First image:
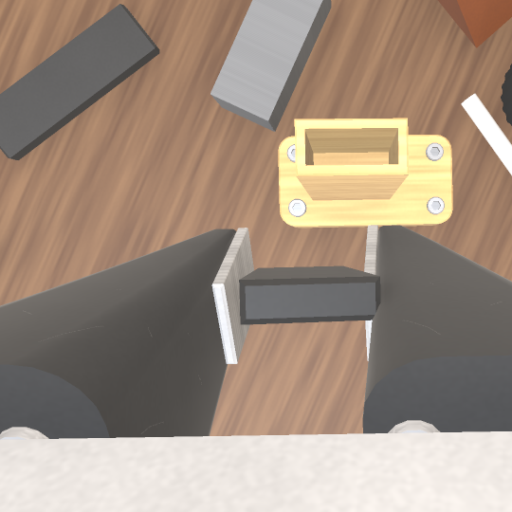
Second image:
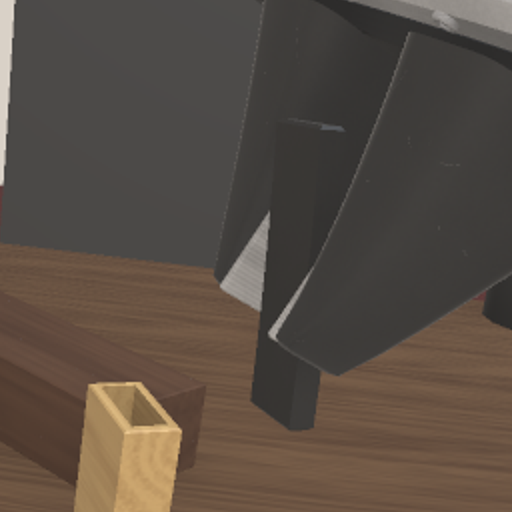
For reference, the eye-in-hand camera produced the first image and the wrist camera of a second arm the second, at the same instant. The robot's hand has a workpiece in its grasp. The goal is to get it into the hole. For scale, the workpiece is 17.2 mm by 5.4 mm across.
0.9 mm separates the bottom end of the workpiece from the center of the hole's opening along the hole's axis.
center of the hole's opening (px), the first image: (352, 146)
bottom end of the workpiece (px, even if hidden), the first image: (301, 280)
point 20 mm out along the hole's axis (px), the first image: (352, 129)
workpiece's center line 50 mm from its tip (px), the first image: (309, 296)
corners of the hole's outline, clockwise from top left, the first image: (304, 128), (398, 127), (398, 164), (305, 165)
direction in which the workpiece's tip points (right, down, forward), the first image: [-0.15, -0.03, 0.99]
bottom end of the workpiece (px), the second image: (280, 417)
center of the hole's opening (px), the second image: (133, 405)
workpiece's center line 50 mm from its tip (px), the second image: (307, 163)
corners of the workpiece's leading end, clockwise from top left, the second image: (254, 405), (271, 404), (307, 430), (289, 431)
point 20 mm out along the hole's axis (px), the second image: (145, 309)
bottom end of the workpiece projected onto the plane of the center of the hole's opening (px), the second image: (279, 421)
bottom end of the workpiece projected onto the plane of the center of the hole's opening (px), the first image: (301, 279)

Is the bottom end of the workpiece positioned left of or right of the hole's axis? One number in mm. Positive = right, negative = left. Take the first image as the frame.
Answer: -10

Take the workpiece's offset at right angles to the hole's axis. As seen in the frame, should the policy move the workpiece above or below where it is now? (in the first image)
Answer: Above

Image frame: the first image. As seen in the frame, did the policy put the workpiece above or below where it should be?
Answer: Below

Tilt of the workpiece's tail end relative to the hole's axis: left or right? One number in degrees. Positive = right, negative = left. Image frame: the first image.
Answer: 5

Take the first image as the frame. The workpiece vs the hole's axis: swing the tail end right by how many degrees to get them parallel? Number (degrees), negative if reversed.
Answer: -5

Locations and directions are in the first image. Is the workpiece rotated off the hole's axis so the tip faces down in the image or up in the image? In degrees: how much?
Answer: 0°

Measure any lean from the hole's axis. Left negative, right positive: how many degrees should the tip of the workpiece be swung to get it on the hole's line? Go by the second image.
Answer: -2°

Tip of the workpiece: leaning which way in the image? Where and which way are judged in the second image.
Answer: Right

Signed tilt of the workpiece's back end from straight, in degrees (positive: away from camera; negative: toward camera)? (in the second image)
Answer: +5°

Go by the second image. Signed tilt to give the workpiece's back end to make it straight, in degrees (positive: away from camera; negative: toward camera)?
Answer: -5°
